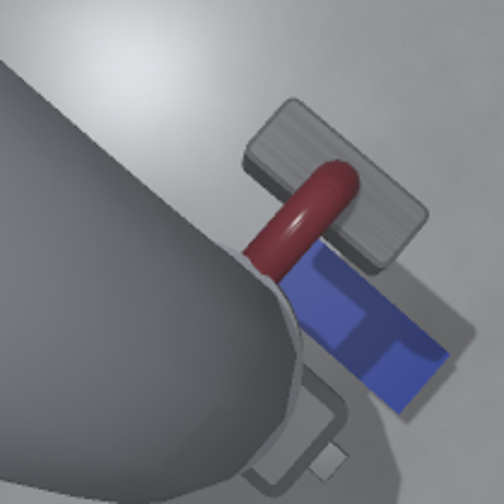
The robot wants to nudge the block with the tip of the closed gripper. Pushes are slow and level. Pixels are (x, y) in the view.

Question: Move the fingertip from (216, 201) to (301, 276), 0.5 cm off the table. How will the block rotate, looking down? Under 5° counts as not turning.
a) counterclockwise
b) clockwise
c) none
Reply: c
